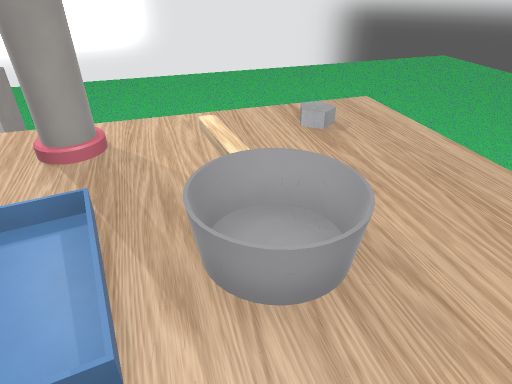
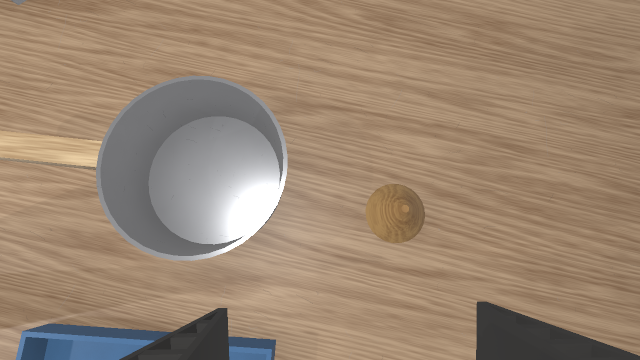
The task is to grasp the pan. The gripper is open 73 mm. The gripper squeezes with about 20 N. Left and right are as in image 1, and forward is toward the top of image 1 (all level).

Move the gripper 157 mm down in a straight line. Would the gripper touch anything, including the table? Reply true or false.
false
